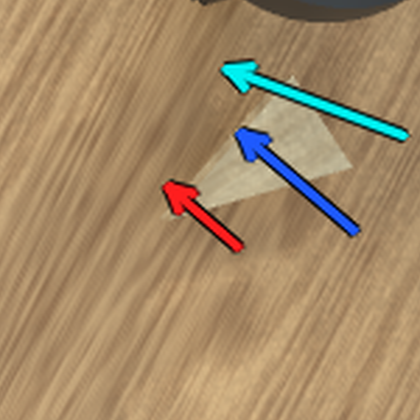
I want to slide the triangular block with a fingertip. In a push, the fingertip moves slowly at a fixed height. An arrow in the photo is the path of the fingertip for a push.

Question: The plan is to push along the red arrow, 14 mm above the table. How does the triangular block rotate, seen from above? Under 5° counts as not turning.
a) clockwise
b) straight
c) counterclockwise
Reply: a
